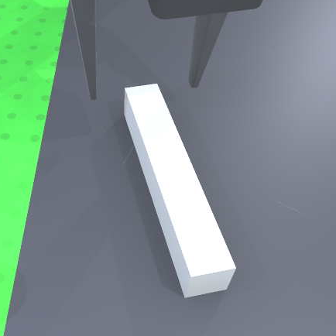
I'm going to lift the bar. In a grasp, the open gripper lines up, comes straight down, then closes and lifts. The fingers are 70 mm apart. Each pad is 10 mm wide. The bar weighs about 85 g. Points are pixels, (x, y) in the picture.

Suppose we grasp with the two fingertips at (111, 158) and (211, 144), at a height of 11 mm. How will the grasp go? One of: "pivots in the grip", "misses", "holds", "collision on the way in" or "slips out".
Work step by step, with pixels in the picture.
Way in: clear.
The fingers overlap it by 14 mm from their tips.
Width at the pads: 24 mm
Once gripped, the pads press on it head-on.
Weight: about 85 g
Center of mass: (169, 175), 22 mm horizontally from the middle of where it's gripped
The pads can hold that.
Answer: holds
